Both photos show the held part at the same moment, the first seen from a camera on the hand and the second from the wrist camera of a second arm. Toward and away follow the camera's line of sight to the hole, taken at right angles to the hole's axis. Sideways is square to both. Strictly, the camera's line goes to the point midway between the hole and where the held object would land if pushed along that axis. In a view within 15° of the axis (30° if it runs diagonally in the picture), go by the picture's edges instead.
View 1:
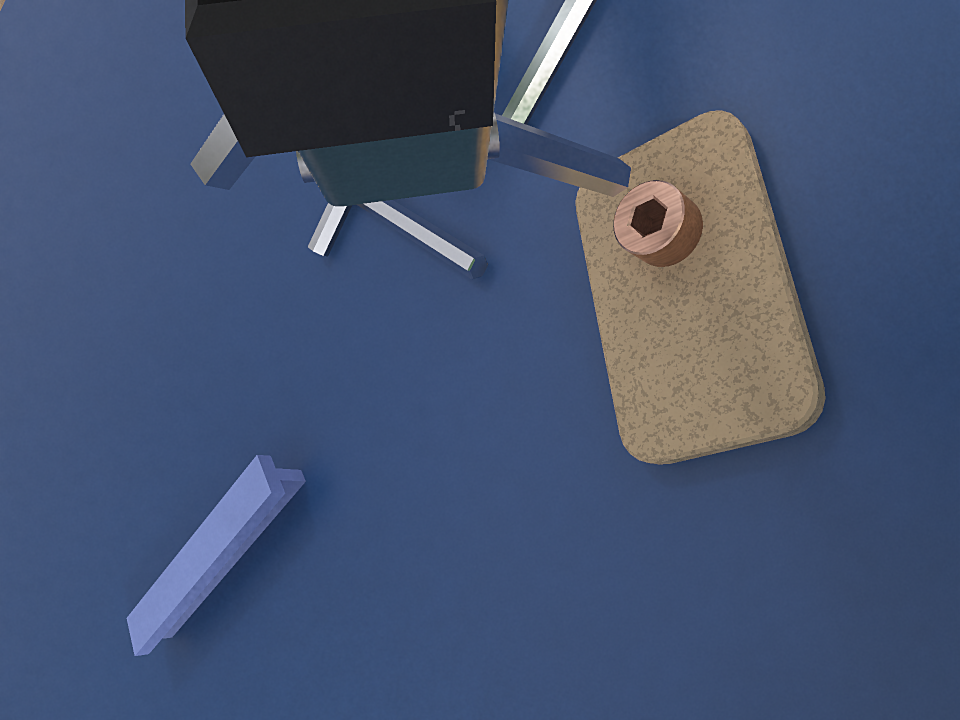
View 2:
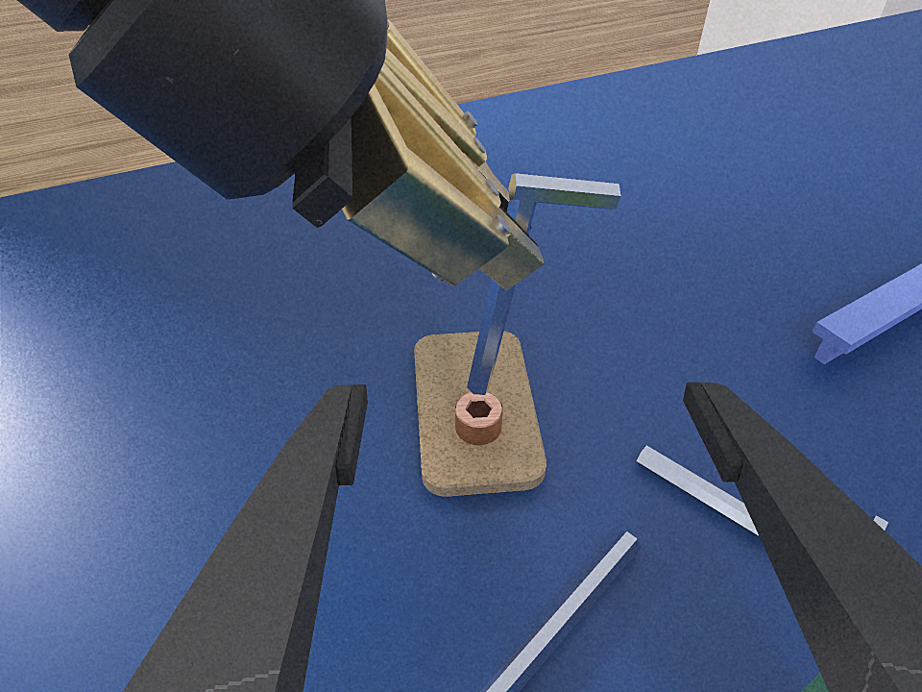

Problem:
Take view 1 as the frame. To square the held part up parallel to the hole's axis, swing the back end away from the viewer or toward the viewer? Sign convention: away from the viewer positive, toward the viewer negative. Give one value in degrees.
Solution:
-1

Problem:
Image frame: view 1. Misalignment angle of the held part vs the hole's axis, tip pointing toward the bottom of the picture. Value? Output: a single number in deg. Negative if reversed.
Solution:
-11

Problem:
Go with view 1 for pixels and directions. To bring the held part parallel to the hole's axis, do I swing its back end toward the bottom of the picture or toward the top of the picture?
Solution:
up

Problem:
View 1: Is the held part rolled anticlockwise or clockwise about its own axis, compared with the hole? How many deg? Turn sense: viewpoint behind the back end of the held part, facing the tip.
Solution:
anticlockwise, 2 deg
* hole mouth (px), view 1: [646, 216]
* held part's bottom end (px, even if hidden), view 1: [617, 178]
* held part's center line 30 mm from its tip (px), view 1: [507, 141]
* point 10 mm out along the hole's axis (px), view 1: [623, 200]
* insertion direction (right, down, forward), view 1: [0.63, 0.17, 0.76]
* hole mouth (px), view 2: [479, 408]
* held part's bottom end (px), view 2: [477, 388]
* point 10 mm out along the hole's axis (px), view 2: [479, 387]
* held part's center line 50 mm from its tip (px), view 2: [510, 253]
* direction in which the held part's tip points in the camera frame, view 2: [-0.16, 0.78, 0.61]
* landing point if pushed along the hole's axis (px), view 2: [477, 415]
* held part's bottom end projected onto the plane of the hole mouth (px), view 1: [648, 201]

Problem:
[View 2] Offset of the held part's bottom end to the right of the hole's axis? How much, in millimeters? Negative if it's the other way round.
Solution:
-0.6
